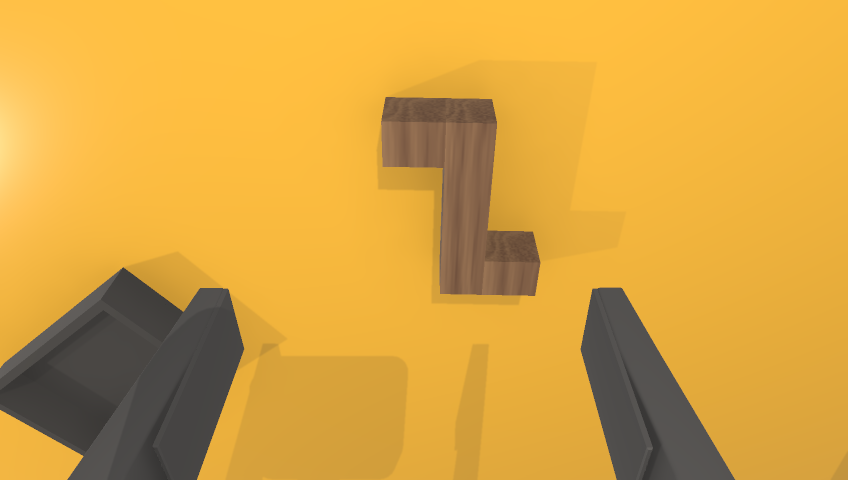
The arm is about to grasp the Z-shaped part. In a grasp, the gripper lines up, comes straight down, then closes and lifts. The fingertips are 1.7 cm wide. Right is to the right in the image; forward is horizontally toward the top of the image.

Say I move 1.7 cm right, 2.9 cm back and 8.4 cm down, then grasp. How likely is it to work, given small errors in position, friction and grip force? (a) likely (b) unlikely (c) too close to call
c
